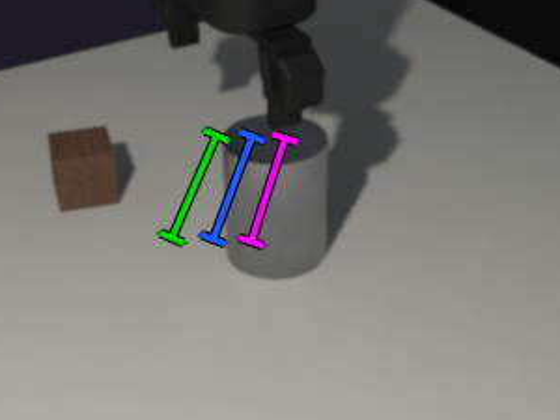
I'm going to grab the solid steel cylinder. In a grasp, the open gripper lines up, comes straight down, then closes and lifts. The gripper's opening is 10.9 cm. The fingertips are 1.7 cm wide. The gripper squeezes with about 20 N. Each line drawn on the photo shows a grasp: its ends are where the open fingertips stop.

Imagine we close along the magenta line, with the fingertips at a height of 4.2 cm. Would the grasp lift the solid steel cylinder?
Yes.
